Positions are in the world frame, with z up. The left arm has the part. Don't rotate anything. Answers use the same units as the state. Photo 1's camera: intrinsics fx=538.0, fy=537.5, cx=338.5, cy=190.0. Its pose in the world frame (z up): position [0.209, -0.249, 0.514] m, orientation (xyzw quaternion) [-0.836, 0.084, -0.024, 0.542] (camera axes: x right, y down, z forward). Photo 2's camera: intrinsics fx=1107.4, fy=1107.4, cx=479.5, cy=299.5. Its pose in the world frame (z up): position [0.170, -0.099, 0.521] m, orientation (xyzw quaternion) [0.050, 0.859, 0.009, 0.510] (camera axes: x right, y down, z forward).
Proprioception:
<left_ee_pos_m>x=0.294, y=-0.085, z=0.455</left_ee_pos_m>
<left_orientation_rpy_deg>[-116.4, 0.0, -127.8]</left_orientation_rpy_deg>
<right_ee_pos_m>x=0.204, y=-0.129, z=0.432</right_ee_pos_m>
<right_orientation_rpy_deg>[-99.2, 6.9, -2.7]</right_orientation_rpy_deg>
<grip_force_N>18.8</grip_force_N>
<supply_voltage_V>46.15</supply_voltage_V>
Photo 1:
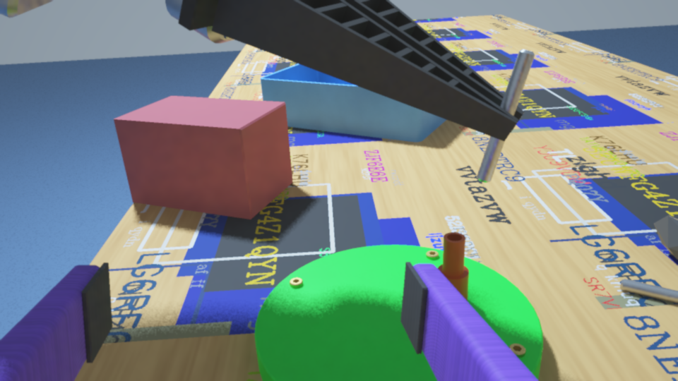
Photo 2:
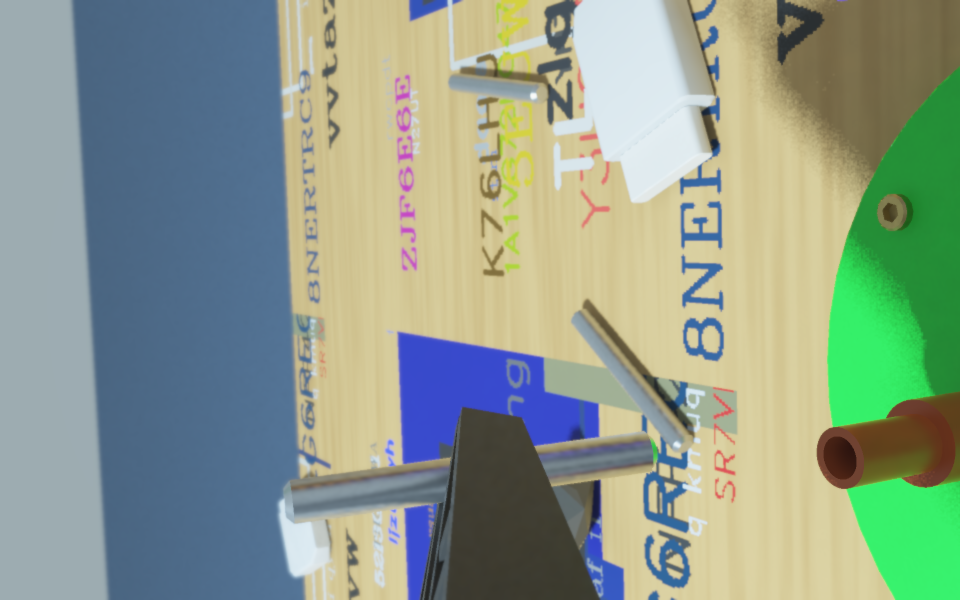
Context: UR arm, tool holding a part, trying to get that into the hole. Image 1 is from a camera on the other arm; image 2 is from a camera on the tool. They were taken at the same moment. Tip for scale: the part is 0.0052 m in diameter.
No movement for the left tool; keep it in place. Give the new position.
x=0.294, y=-0.085, z=0.455

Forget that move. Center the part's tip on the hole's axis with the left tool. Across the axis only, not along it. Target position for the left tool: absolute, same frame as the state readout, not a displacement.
x=0.286, y=-0.081, z=0.455
